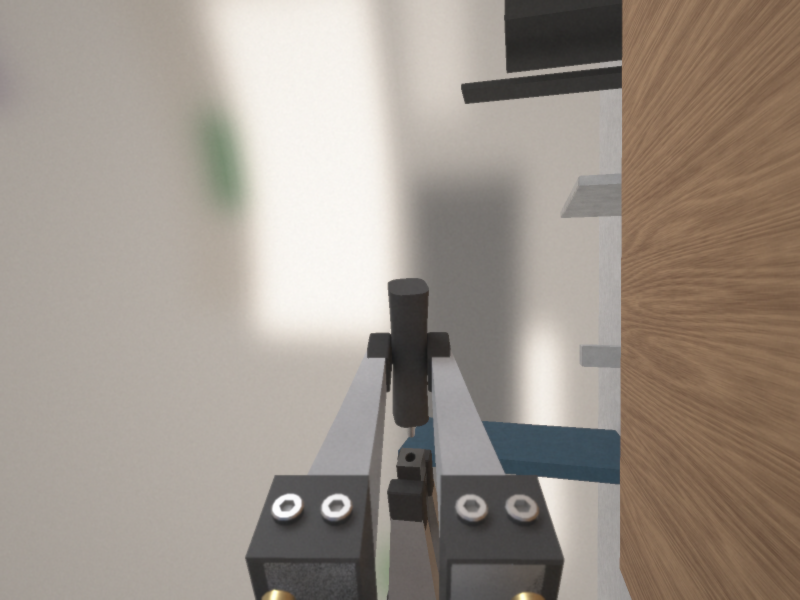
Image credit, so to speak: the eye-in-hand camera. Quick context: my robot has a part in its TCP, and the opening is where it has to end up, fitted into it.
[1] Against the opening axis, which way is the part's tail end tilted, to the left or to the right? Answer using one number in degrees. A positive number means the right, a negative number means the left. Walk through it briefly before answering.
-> Tip at [410, 433]
50 mm back along its center line: [408, 311]
If it were straight, that would be at [399, 306]
The difference has a component of 8.3 px to the right
At about 3.04 px/mm, that's 8.3 / 3.04 = 2.7 mm
Its tail end leans asin(2.7 / 50) = 3° that way, so its tip points to the left
=> 3
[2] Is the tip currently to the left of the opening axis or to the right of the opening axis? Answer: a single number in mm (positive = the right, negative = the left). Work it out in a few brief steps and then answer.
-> Tip at [410, 433], opening at [410, 457]
Gap along the axis ≈ 7.6 mm
Pushed straight in, it lands at [412, 450]
Its miss has a component of 2.3 px to the right
Scale that way ≈ 2.7 px/mm
Offset = 2.3 / 2.7 = 0.9 mm
=> 0.9
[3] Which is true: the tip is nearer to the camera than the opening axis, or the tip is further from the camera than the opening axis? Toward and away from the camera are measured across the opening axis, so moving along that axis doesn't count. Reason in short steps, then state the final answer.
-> Tip at [410, 433], opening at [410, 457]
Gap along the axis ≈ 7.6 mm
Pushed straight in, it lands at [412, 450]
Its miss has a component of 6.0 px further from the camera
Scale that way ≈ 1.73 px/mm
Offset = 6.0 / 1.73 = 3.5 mm
=> Further
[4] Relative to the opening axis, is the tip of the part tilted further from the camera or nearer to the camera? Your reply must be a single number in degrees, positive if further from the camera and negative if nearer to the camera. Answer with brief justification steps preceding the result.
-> Tip at [410, 433]
50 mm back along its center line: [408, 311]
If it were straight, that would be at [399, 306]
The difference has a component of 5.2 px nearer to the camera
At about 1.03 px/mm, that's 5.2 / 1.03 = 5.0 mm
Its tail end leans asin(5.0 / 50) = 6° that way, so its tip points further from the camera
=> 6
